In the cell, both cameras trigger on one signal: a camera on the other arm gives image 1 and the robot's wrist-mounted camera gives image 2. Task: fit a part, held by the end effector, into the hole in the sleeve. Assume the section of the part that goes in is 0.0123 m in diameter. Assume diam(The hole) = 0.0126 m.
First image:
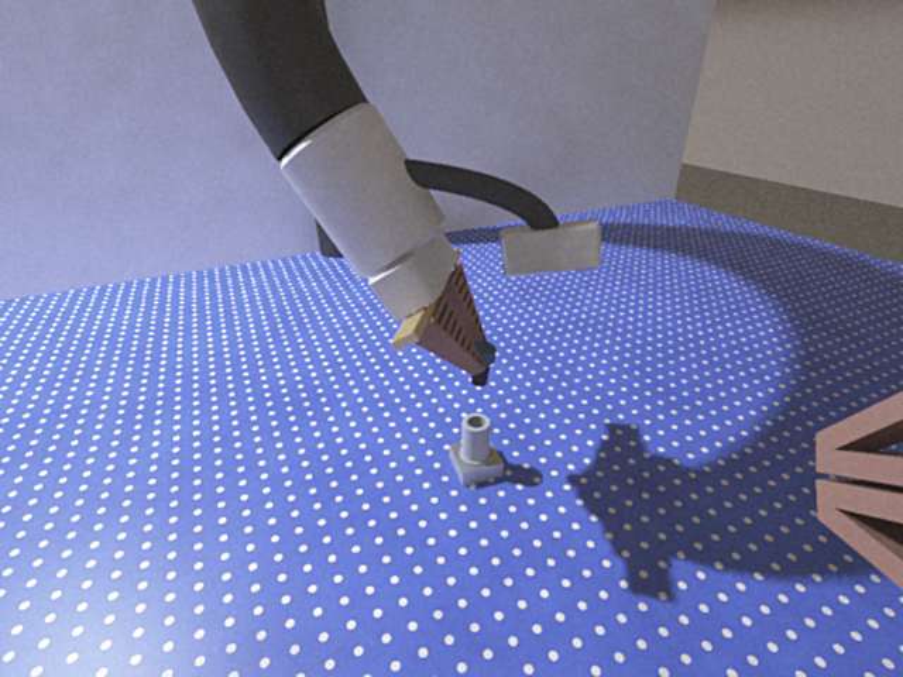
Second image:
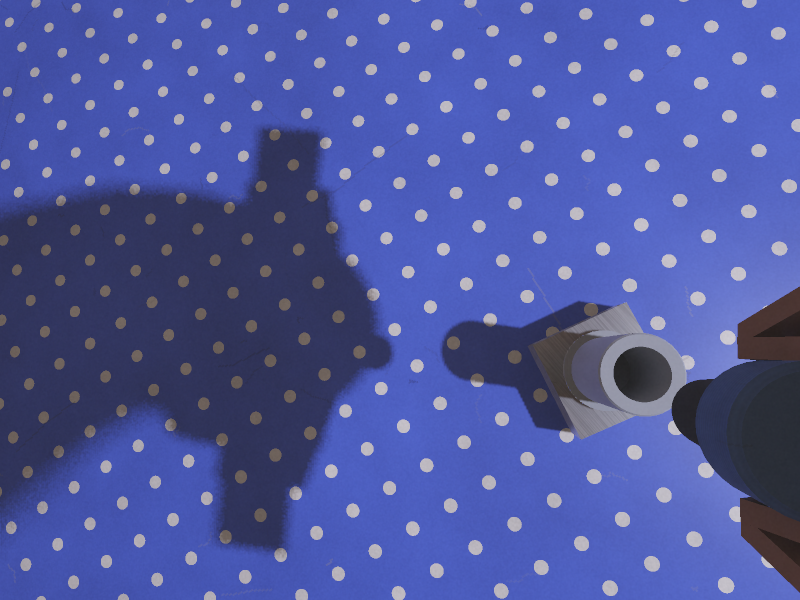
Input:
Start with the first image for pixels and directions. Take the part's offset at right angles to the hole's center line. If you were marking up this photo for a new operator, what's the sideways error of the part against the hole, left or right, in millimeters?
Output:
Right, 1.2 mm

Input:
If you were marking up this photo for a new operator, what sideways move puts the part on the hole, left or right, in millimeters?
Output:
Left, 1.2 mm

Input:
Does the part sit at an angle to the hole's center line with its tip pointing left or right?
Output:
Left

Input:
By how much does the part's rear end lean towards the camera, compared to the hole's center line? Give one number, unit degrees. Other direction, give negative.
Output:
0.5

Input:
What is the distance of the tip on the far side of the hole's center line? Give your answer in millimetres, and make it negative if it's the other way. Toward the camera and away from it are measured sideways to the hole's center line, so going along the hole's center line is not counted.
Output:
4.9

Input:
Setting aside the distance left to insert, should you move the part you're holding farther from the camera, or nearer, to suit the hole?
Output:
Nearer
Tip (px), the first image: [479, 382]
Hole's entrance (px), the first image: [476, 421]
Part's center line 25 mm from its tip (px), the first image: [482, 350]
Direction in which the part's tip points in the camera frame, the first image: [-0.06, 0.86, 0.51]
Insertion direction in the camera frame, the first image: [0.01, 0.87, 0.50]
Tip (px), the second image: [707, 412]
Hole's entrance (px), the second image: [642, 374]
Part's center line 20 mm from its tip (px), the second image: [781, 432]
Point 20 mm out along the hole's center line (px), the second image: [684, 378]
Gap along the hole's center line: 29.5 mm
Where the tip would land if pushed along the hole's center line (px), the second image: [639, 396]
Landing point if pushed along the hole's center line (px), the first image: [478, 417]
